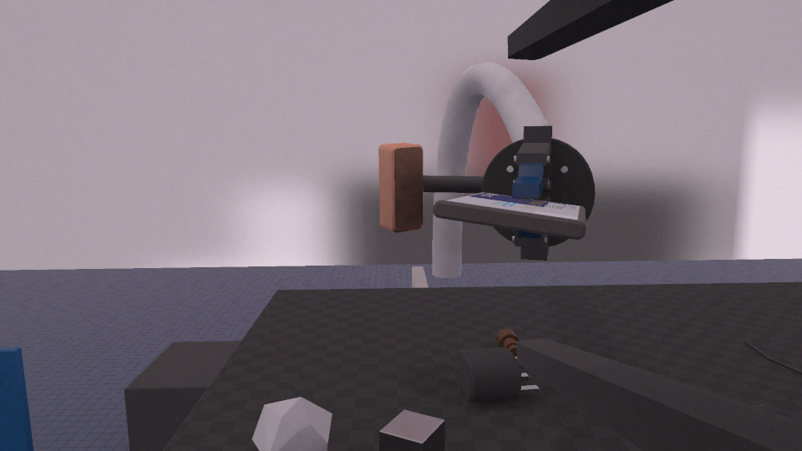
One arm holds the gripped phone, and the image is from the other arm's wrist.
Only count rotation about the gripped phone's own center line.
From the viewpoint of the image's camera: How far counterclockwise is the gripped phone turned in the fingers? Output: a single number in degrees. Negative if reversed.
-7
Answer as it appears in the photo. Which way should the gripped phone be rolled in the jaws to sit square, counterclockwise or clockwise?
Counterclockwise
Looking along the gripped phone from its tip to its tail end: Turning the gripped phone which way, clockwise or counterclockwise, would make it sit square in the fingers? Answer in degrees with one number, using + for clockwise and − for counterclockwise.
-7
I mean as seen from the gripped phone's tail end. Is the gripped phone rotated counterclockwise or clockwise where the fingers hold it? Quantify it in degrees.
Counterclockwise, 7°
